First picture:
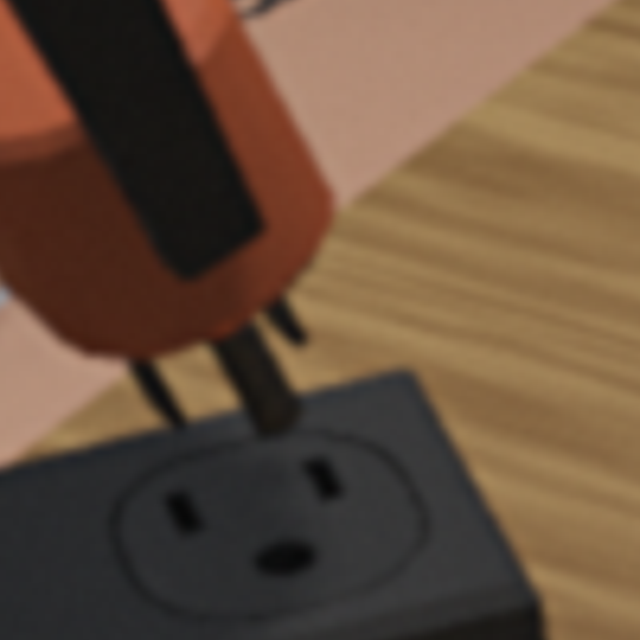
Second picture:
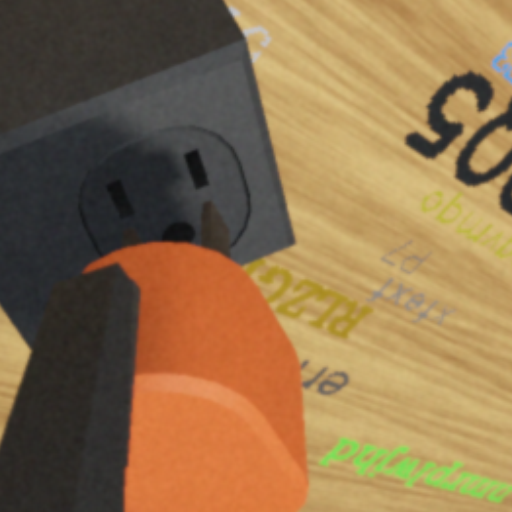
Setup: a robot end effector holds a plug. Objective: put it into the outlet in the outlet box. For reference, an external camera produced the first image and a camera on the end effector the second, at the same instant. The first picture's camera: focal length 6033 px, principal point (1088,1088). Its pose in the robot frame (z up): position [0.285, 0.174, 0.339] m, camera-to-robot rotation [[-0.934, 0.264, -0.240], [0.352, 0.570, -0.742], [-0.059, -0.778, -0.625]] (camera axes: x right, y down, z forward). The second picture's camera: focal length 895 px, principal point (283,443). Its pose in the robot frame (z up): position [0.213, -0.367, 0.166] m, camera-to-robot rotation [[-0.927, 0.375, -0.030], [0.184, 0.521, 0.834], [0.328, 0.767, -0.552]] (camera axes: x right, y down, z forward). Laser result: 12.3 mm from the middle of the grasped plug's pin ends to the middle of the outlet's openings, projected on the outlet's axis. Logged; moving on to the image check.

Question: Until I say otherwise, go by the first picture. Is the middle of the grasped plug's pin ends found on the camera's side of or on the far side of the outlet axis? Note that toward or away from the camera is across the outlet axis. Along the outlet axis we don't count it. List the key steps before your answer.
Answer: The first picture: leading end at (254,397), outlet at (268,524)
The second picture: leading end at (192,252), outlet at (168,209)
Let g be the gap along the axis, d the offset away from the first picture's camera, and s the offset to the right in the first picture
s ≈ 0.7 mm
In the first picture it looks 11.0 mm out along the axis: 0.84 g + 0.54 d = 11.0
In the second picture it looks 7.2 mm out along the axis: 0.65 g - 0.75 d + 0.13 s = 7.2
Solving: g = 12.3 mm, d = 1.2 mm
Final answer: Far side
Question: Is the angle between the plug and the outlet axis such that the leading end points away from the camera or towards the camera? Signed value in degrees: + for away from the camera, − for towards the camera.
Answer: 0
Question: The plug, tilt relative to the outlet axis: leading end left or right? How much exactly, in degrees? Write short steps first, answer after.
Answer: Leading end at (254,397)
10 mm back along its center line: (204,307)
If it were straight, that would be at (237,297)
The difference has a component of 34.4 px left
At about 11.82 px/mm, that's 34.4 / 11.82 = 2.9 mm
Its rear end leans asin(2.9 / 10) = 17° that way, so its leading end points right
Final answer: 17° right
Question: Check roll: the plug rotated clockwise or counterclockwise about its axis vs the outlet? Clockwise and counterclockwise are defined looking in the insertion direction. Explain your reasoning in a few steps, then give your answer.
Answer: Across its leading end, its midline runs from (186,442) to (322,352)
Matched to the outlet, that would run from (181,436) to (326,358)
So it's rolled about 10° counterclockwise
Final answer: Counterclockwise
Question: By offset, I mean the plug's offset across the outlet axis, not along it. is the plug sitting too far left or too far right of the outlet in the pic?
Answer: too far right
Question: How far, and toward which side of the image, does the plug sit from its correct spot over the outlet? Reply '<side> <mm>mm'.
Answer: right 0.7mm
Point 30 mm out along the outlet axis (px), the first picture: (217,226)
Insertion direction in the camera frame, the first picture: [0.06, 0.78, 0.63]
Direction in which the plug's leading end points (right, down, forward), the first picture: [0.34, 0.69, 0.64]
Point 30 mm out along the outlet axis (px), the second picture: (223,341)
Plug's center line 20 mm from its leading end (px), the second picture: (189,354)
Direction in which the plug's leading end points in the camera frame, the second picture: [-0.04, -0.82, 0.57]
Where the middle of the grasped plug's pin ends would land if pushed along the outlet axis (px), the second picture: (171,202)
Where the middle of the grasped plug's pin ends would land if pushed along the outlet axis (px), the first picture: (274,516)
